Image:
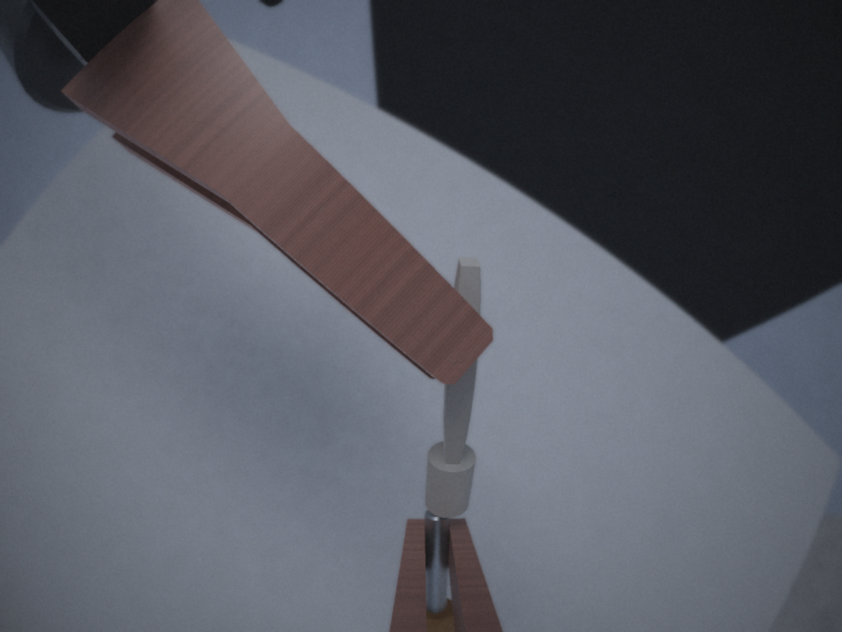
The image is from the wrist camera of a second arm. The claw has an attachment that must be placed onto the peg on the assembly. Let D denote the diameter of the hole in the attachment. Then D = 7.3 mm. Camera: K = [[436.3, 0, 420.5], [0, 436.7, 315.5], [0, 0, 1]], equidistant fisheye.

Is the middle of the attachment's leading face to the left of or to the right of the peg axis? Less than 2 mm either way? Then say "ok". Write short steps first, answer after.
Leading end at [446, 502], peg at [437, 511]
Gap along the axis ≈ 2.9 mm
Pushed straight on, it lands at [446, 510]
Its miss has a component of 9.1 px to the right
Scale that way ≈ 3.65 px/mm
Offset = 9.1 / 3.65 = 2.5 mm
Final answer: right

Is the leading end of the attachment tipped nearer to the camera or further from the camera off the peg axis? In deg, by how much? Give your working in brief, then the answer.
If it were straight, the attachment would be seen about 59° from end-on
It's seen about 42° from end-on
Its rear end leans 59 - 42 = 17° nearer to the camera, so its leading end points further from the camera
Final answer: further, 17°

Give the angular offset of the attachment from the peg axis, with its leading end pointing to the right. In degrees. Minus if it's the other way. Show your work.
Leading end at [446, 502]
50 mm back along its center line: [463, 338]
If it were straight, that would be at [450, 319]
The difference has a component of 11.6 px to the right
At about 4.42 px/mm, that's 11.6 / 4.42 = 2.6 mm
Its rear end leans asin(2.6 / 50) = 3° that way, so its leading end points to the left
Final answer: -3
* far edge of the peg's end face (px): [437, 506]
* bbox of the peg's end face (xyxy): [427, 506, 447, 517]
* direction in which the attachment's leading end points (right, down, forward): [-0.04, 0.92, 0.40]
